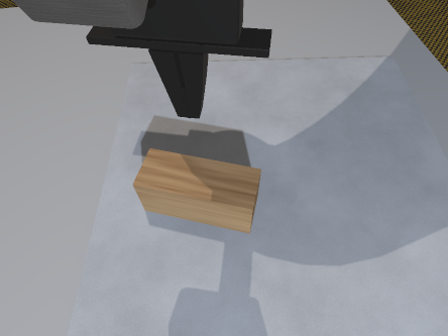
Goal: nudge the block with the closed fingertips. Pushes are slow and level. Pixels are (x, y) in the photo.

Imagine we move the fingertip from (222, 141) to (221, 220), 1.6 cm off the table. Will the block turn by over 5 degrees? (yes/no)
yes
